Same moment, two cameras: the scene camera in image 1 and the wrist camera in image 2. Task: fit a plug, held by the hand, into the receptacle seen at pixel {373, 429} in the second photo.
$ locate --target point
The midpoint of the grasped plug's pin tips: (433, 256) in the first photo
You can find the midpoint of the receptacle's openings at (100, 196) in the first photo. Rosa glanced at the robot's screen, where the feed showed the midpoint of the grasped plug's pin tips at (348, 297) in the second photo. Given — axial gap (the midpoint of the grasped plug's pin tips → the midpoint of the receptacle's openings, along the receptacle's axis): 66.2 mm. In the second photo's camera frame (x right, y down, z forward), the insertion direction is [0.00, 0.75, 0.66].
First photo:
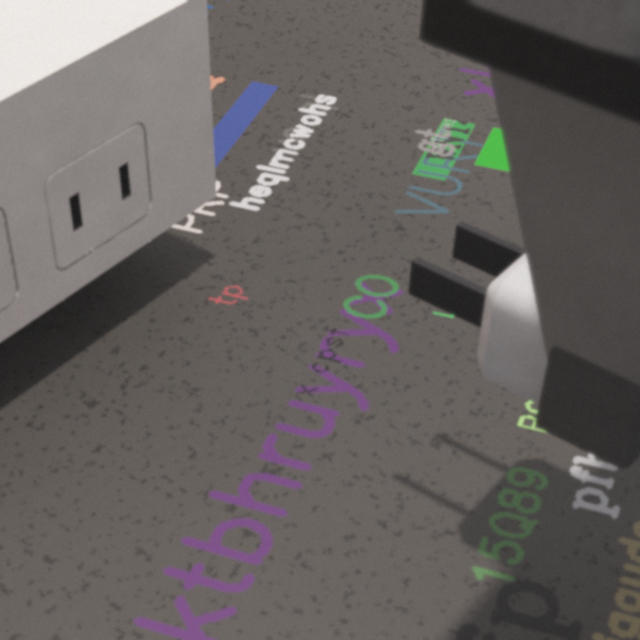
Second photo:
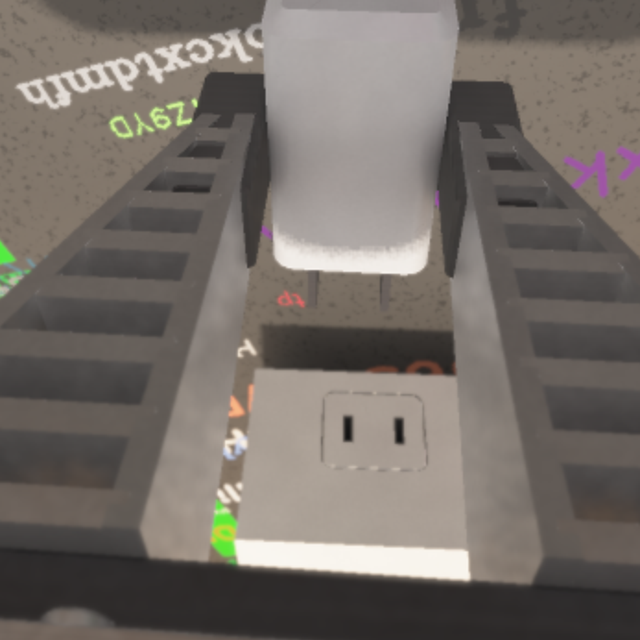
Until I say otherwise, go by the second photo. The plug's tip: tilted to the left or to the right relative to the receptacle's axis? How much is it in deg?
0.1° right
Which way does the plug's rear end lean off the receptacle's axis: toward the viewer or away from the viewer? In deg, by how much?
1.2° away
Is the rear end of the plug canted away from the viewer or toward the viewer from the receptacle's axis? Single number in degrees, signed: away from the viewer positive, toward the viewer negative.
1.2
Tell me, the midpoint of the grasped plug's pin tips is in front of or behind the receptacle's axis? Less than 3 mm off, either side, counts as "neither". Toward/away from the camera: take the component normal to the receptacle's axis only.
in front
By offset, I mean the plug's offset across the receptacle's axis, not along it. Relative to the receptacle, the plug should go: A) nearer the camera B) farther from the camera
B
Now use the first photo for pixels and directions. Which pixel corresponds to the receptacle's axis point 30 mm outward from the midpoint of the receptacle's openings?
(227, 256)
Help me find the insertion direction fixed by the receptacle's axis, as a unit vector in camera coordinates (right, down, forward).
[-0.80, -0.42, 0.43]
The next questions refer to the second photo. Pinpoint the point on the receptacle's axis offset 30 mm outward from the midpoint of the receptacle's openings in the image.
(380, 360)
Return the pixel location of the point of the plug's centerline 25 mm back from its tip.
(352, 195)
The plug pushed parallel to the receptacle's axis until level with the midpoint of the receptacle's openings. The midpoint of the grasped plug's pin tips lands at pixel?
(341, 473)
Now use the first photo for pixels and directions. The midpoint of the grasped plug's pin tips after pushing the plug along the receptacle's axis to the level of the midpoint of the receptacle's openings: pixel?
(125, 122)
